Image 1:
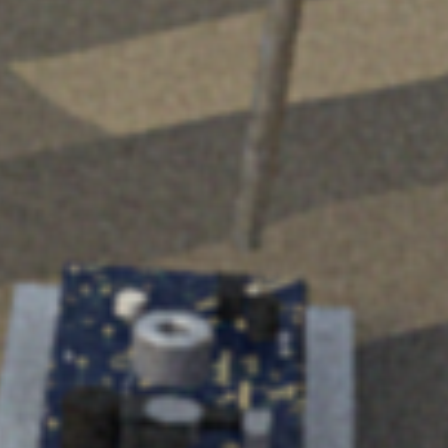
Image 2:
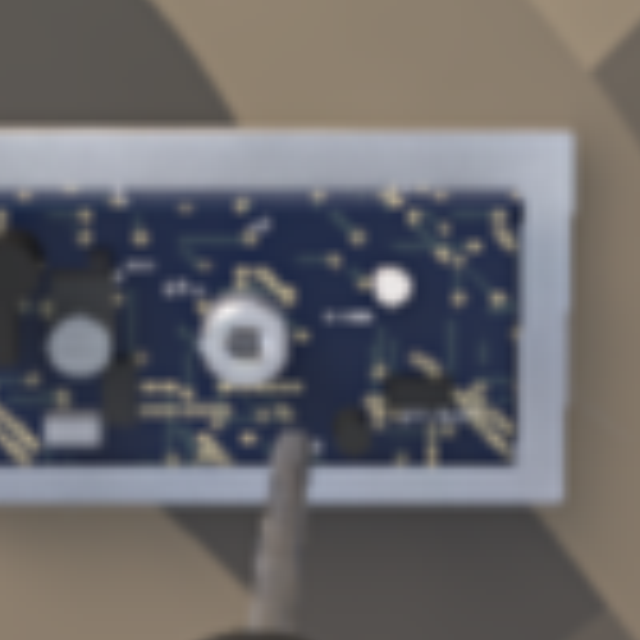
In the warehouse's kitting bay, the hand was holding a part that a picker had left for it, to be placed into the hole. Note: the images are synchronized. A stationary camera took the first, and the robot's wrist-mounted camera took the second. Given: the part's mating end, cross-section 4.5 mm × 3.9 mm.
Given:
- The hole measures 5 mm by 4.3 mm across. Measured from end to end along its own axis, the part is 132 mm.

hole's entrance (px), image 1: [173, 326]
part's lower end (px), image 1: [246, 244]
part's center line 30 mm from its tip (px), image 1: [278, 42]
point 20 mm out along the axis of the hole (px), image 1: [184, 188]
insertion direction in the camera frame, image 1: [-0.02, 0.89, 0.45]
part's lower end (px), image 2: [293, 445]
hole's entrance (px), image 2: [245, 346]
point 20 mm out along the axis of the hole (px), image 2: [248, 400]
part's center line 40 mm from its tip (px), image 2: [273, 603]
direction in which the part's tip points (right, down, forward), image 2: [0.08, -0.27, 0.96]
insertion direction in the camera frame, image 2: [0.00, -0.21, 0.98]
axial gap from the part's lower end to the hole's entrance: 10.4 mm
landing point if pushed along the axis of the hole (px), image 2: [290, 415]
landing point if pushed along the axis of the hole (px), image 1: [240, 314]

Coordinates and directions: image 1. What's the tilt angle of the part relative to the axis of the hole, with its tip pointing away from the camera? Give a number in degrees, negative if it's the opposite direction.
5

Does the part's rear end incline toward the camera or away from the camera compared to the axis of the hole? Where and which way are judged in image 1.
toward

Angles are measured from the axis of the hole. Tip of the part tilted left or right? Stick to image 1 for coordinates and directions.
Left

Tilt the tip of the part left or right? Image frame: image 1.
Right

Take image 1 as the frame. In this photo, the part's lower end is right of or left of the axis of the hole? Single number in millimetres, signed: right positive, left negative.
8.7

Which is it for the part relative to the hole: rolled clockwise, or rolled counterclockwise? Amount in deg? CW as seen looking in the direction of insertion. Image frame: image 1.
Can't tell exactly from this view: probably between 26° clockwise and 15° counterclockwise. A closer look or another angle would help.

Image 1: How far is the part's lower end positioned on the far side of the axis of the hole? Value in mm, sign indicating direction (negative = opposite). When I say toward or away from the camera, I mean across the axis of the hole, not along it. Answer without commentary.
5.5
